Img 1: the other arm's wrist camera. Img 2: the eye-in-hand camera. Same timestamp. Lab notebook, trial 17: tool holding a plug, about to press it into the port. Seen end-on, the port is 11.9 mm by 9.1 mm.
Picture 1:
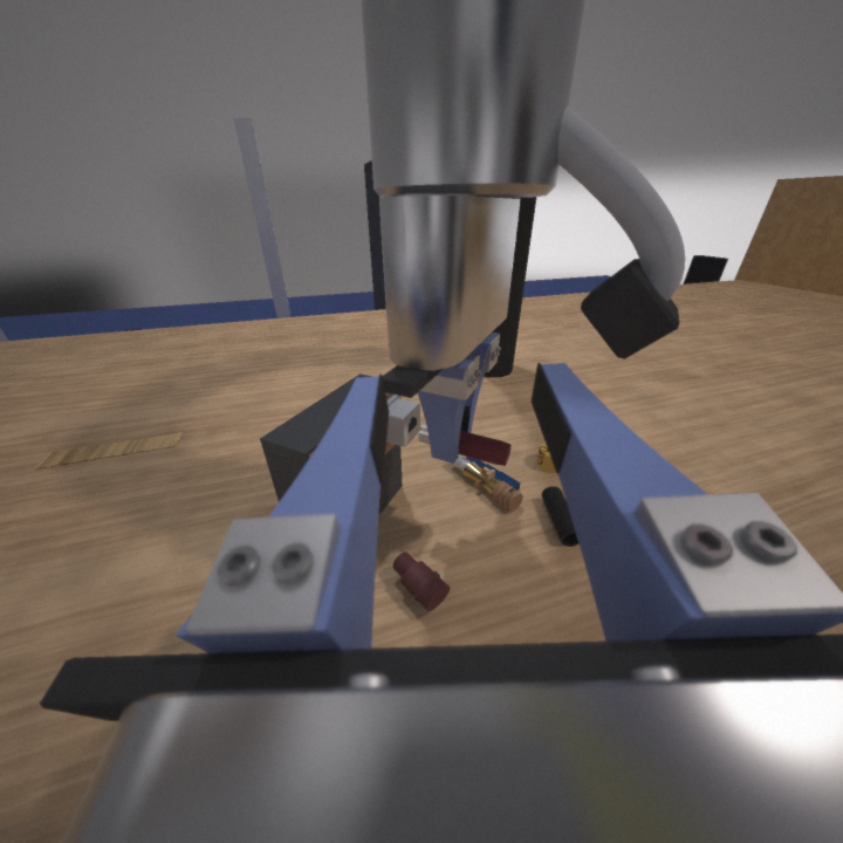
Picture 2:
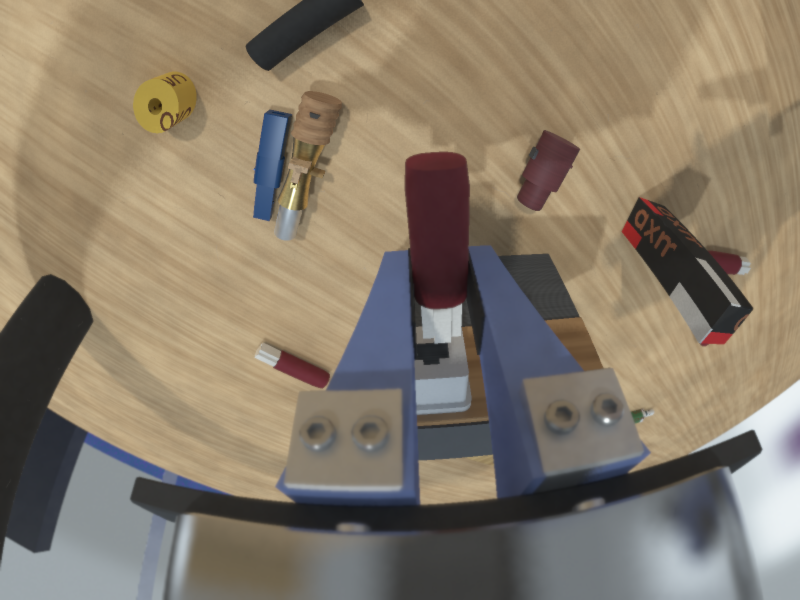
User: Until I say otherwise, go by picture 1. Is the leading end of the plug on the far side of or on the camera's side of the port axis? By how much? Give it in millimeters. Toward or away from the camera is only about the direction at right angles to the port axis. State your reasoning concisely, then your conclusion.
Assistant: Picture 1: tip at [422, 432], port at [412, 425]
Picture 2: tip at [441, 330], port at [430, 350]
Let g be the gap along the axis, d the offset away from picture 1's camera, and s the offset downward in picture 1
s ≈ 3.1 mm
In picture 1 it looks 7.1 mm out along the axis: 0.92 g + 0.39 d = 7.1
In picture 2 it looks 3.6 mm across the axis (right is positive): -0.83 d + 0.56 s = 3.6
Solving: g = 8.7 mm, d = -2.2 mm
=> 2.2 mm to the camera's side
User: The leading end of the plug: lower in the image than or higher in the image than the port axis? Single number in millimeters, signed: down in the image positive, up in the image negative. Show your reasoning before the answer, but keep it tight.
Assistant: Tip at [422, 432], port at [412, 425]
Gap along the axis ≈ 8.7 mm
Pushed straight in, it lands at [409, 429]
Its miss has a component of 4.7 px down in the image
Scale that way ≈ 1.54 px/mm
Offset = 4.7 / 1.54 = 3.1 mm
=> 3.1
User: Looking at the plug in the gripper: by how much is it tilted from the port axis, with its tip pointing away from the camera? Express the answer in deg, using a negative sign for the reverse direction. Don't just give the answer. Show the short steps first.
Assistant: If it were straight, the plug would be seen about 69° from end-on
It's seen about 69° from end-on
Its back end leans 69 - 69 = 0°
=> 0
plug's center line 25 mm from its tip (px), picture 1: [459, 442]
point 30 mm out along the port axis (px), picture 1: [455, 436]
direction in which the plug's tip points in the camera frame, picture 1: [-0.90, -0.23, 0.37]
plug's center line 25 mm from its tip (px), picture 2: [439, 267]
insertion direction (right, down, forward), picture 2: [0.09, 0.72, 0.68]
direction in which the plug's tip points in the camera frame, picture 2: [0.09, 0.73, 0.68]
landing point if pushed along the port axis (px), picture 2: [441, 347]
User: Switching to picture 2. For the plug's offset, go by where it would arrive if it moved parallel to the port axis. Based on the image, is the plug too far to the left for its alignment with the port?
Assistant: No
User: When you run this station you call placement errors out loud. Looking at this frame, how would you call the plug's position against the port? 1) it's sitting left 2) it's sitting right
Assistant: 2
